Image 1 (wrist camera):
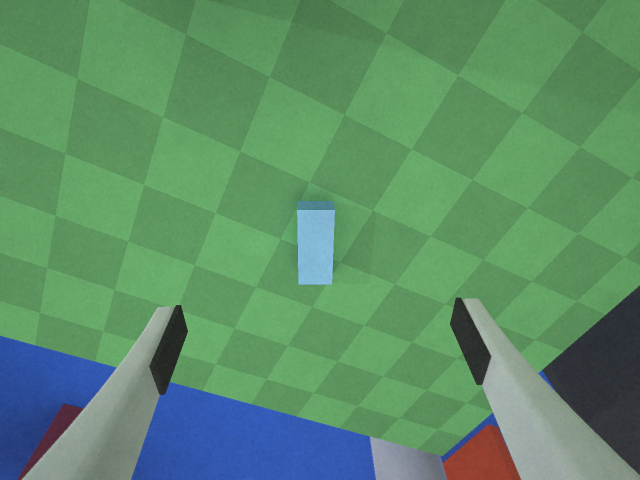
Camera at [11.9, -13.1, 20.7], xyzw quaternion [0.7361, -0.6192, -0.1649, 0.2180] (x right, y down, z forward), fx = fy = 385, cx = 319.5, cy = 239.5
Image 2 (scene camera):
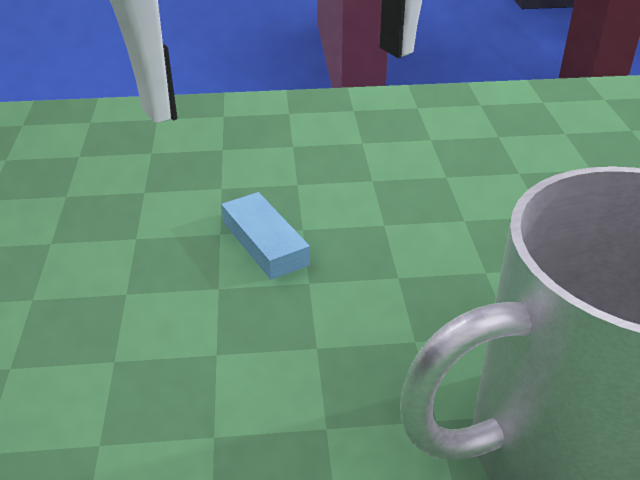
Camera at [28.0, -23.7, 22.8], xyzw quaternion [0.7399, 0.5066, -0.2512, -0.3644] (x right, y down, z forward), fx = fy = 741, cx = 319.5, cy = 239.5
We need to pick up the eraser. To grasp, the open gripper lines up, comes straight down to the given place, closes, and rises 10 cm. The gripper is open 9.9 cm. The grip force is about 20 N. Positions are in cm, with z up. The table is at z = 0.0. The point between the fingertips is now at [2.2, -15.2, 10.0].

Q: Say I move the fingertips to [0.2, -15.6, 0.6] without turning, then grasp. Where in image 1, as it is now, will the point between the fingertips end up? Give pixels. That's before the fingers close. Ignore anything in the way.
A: [316, 233]

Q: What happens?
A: It's held firmly, and lifts cleanly.
